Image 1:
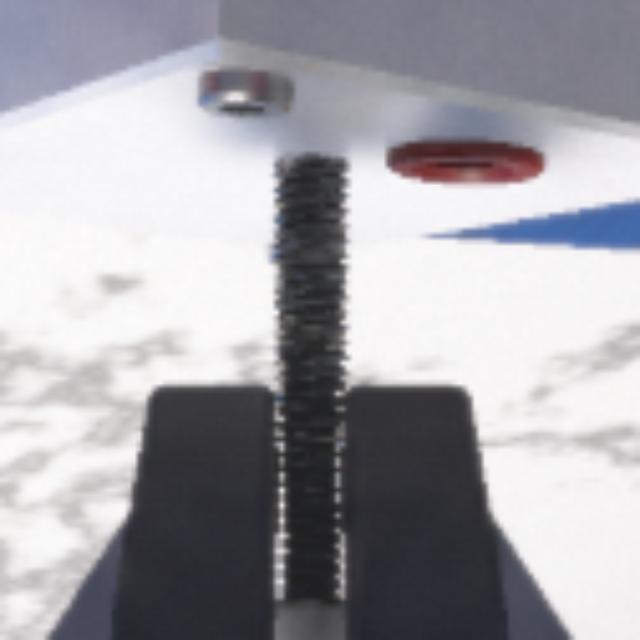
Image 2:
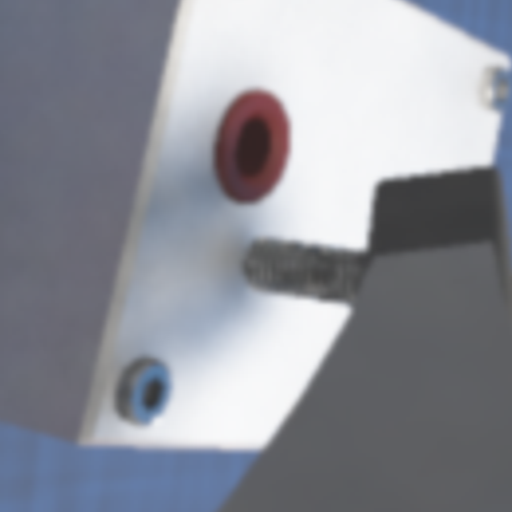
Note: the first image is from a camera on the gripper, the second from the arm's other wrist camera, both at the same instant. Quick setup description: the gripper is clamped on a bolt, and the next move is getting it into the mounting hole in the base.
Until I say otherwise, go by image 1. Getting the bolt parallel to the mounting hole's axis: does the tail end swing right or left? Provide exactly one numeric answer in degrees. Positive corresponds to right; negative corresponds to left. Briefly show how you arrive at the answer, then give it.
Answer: Leading end at (311, 160)
30 mm back along its center line: (311, 567)
If it were straight, that would be at (292, 567)
The difference has a component of 18.4 px right
At about 13.82 px/mm, that's 18.4 / 13.82 = 1.3 mm
Its tail end leans asin(1.3 / 30) = 2° that way, so its leading end points left
So: -2
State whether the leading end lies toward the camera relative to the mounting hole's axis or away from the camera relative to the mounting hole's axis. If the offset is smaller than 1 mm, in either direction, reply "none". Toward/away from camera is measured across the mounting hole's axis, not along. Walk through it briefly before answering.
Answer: Image 1: leading end at (311, 160), mounting hole at (464, 171)
Image 2: leading end at (258, 263), mounting hole at (259, 147)
Let g be the gap along the axis, d the offset away from image 1's camera, and s the offset to the right in image 1
s ≈ -11.7 mm
In image 1 it looks -0.5 mm out along the axis: 0.98 g + 0.19 d + 0.01 s = -0.5
In image 2 it looks 12.0 mm across the axis (down is positive): -0.5 d - 0.86 s = 12.0
Solving: g = 0.4 mm, d = -3.9 mm
So: Toward
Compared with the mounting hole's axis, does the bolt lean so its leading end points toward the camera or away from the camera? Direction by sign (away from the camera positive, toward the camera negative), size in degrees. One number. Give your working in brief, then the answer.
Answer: If it were straight, the bolt would be seen about 79° from end-on
It's seen about 79° from end-on
Its tail end leans 79 - 79 = 0°
So: 0
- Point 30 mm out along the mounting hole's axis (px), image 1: (453, 570)
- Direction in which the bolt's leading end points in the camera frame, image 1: [0.00, -0.98, 0.19]
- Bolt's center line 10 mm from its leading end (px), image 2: (336, 275)
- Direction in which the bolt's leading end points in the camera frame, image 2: [-0.86, -0.04, 0.51]
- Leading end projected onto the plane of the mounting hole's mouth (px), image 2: (256, 263)
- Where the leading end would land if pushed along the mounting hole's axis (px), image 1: (311, 156)
